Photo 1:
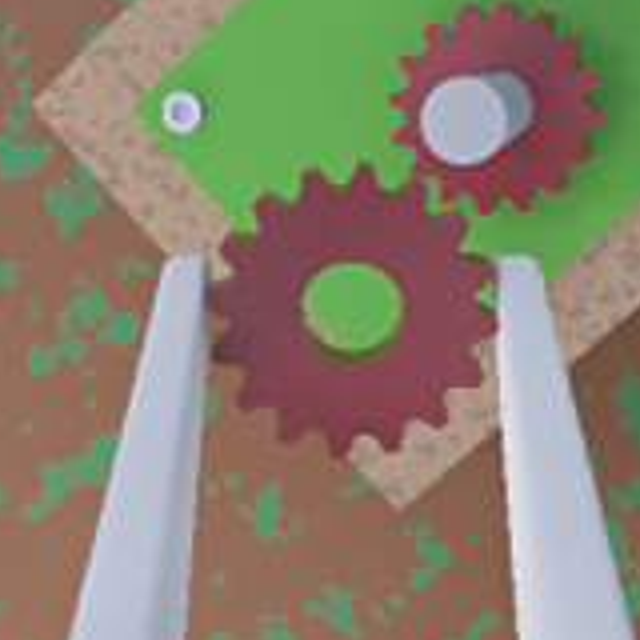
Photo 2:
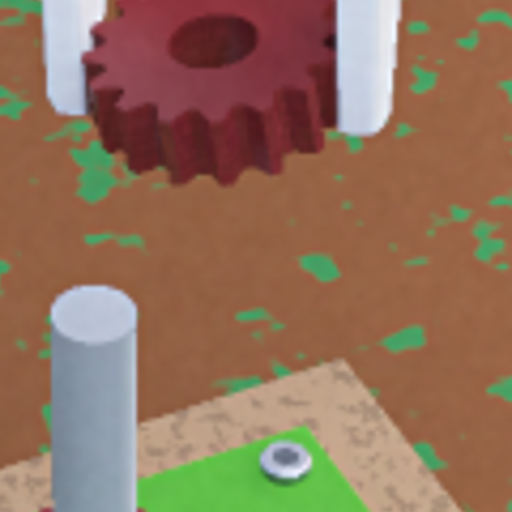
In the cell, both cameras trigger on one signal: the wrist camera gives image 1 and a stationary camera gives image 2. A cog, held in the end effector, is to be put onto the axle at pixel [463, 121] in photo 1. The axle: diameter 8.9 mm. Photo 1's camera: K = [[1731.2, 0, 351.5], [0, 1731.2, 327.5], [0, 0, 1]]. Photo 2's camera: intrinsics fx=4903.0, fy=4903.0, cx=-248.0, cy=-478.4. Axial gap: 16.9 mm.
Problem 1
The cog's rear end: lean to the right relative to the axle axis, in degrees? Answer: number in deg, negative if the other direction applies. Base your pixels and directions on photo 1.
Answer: 9
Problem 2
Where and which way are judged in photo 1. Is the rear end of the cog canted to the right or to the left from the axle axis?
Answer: right
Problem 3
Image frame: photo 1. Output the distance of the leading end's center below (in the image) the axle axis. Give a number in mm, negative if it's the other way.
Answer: 17
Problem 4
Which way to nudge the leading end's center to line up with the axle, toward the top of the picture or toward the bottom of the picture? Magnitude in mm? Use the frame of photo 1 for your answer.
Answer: up, 17 mm
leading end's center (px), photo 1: [351, 301]
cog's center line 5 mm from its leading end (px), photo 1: [351, 309]
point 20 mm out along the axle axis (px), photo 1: [442, 129]
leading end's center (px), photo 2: [224, 105]
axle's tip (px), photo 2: [93, 314]
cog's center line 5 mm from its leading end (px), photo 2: [217, 66]
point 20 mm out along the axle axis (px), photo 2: [93, 165]
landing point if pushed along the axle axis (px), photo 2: [222, 229]
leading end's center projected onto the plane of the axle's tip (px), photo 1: [377, 279]
